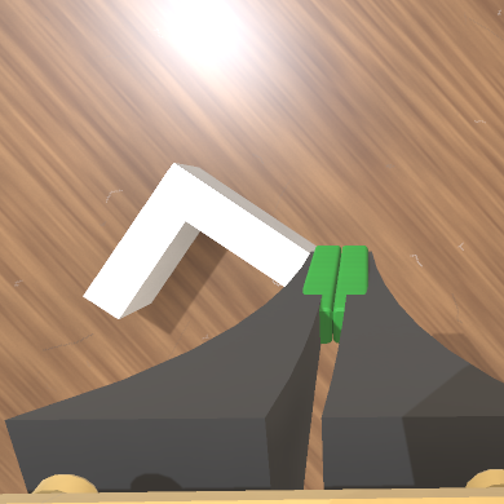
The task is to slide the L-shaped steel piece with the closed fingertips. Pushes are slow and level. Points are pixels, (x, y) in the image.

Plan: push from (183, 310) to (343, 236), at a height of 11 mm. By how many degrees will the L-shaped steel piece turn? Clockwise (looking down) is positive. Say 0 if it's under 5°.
-24
